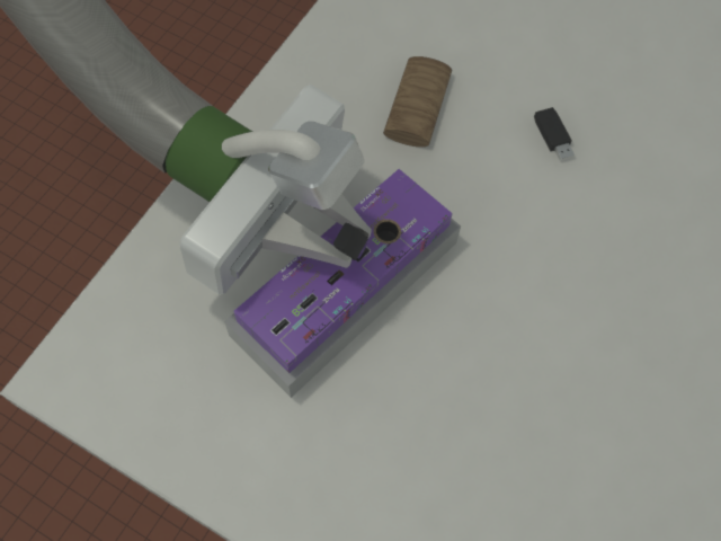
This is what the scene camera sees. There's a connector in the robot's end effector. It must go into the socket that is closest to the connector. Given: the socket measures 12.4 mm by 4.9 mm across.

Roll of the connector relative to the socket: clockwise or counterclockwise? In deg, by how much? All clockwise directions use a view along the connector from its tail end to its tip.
12° counterclockwise
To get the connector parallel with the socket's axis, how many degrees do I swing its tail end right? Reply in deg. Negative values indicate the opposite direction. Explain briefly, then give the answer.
Tip at (360, 250)
30 mm back along its center line: (350, 241)
If it were straight, that would be at (361, 229)
The difference has a component of 10.6 px left
At about 1.52 px/mm, that's 10.6 / 1.52 = 7.0 mm
Its tail end leans asin(7.0 / 30) = 13° that way, so its tip points right
Final answer: 13
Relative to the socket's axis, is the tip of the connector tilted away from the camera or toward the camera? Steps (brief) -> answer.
Tip at (360, 250)
30 mm back along its center line: (350, 241)
If it were straight, that would be at (361, 229)
The difference has a component of 11.1 px toward the camera
At about 1.34 px/mm, that's 11.1 / 1.34 = 8.3 mm
Its tail end leans asin(8.3 / 30) = 16° that way, so its tip points away from the camera
Final answer: Away
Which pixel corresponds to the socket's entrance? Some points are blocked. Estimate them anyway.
(361, 254)
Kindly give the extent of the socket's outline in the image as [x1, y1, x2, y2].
[353, 246, 370, 261]
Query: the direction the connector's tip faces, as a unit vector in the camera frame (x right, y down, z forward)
[0.22, 0.17, 0.96]
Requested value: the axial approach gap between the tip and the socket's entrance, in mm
6.0
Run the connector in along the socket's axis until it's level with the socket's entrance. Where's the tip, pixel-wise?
(360, 254)
